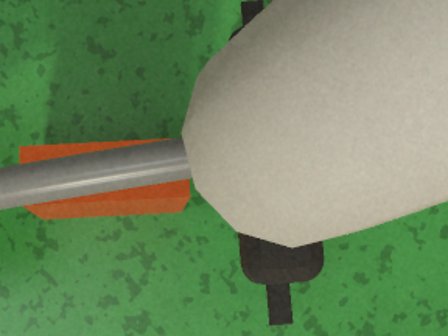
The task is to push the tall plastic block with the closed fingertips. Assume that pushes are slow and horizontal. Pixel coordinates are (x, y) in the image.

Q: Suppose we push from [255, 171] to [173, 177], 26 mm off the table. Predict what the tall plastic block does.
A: It slides along with almost no turn.
